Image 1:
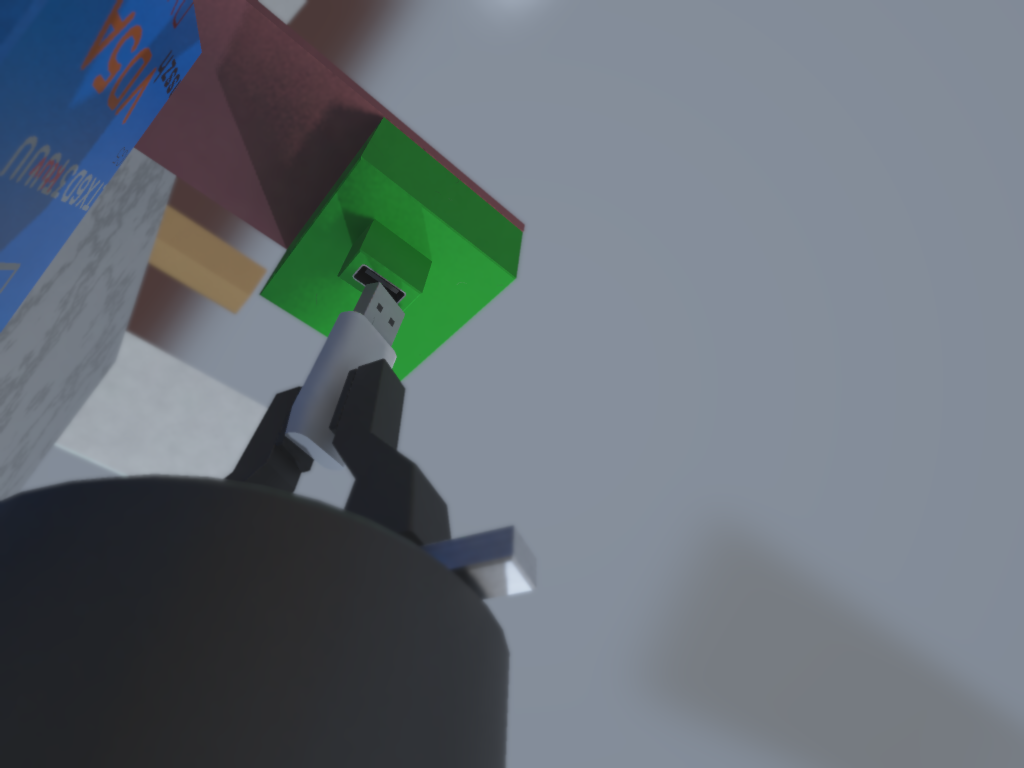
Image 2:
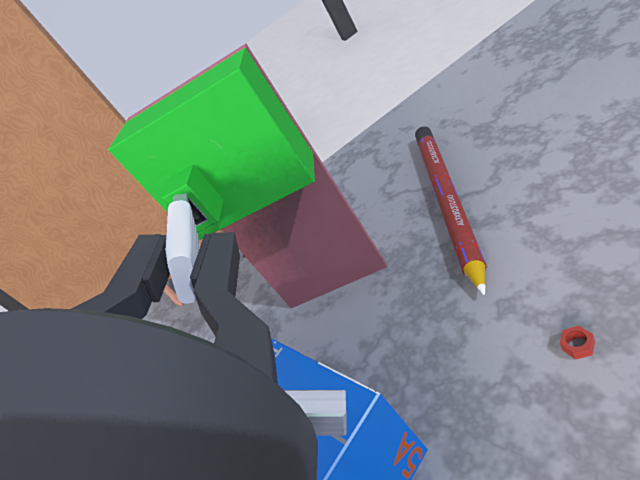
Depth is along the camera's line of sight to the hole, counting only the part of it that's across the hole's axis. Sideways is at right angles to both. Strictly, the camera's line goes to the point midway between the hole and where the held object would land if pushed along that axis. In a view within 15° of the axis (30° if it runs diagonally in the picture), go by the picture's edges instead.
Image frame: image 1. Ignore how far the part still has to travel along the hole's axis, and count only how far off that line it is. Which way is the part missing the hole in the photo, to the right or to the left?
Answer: It's missing it to the right.
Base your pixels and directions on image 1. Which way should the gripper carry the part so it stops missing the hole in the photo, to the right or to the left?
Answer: It should carry it to the left.
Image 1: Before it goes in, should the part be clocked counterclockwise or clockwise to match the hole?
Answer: counterclockwise
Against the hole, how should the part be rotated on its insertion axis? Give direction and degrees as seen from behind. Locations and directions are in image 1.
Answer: Anticlockwise 25.8°
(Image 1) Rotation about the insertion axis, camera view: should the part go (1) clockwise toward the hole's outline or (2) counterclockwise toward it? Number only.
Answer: 2
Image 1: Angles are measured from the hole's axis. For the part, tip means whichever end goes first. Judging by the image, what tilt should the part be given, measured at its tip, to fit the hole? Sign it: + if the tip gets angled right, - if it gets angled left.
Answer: -3.2°
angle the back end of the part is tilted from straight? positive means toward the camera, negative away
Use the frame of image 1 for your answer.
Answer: -13.4°
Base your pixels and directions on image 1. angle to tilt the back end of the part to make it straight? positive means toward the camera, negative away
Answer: +13.4°
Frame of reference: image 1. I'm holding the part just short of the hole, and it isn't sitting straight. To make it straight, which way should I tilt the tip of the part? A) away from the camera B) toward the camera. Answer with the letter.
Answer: A
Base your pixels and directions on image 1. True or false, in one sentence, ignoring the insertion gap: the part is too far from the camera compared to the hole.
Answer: True, it is too far from the camera.
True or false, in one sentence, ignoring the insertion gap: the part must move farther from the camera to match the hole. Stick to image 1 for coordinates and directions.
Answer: False, it must not move farther from the camera.
